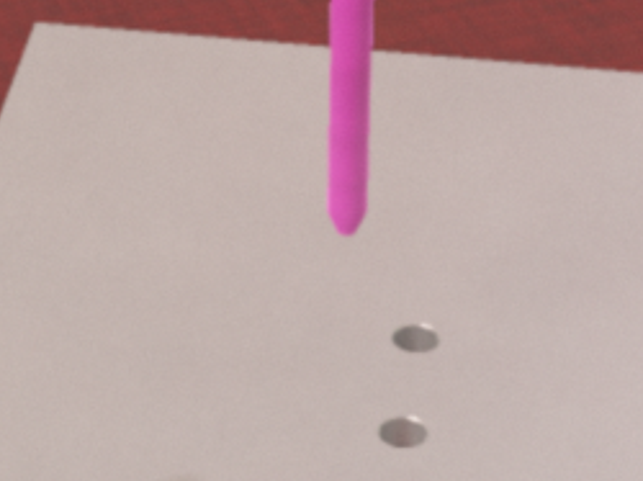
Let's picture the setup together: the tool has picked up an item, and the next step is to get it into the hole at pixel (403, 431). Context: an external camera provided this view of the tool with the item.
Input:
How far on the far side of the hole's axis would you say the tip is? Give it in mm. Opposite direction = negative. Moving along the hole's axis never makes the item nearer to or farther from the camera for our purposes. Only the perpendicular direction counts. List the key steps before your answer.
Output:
Tip at (346, 230), hole at (403, 431)
Gap along the axis ≈ 19.6 mm
Pushed straight in, it lands at (338, 387)
Its miss has a component of 41.0 px further from the camera
Scale that way ≈ 5.91 px/mm
Offset = 41.0 / 5.91 = 6.9 mm
So: 6.9

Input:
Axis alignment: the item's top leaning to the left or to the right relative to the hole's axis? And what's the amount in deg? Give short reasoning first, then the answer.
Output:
Tip at (346, 230)
20 mm back along its center line: (350, 62)
If it were straight, that would be at (355, 59)
The difference has a component of 4.0 px to the left
At about 10.21 px/mm, that's 4.0 / 10.21 = 0.4 mm
Its top leans asin(0.4 / 20) = 1° that way, so its tip points to the right
So: Left, 1°

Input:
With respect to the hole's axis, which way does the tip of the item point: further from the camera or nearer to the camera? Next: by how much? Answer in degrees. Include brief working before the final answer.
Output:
Tip at (346, 230)
20 mm back along its center line: (350, 62)
If it were straight, that would be at (355, 59)
The difference has a component of 2.9 px nearer to the camera
At about 5.21 px/mm, that's 2.9 / 5.21 = 0.6 mm
Its top leans asin(0.6 / 20) = 2° that way, so its tip points further from the camera
So: Further, 2°
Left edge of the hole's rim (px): (378, 430)
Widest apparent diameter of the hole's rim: 49 px
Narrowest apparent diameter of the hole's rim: 30 px
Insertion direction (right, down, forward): [-0.06, 0.88, 0.46]
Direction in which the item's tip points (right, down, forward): [-0.04, 0.87, 0.49]
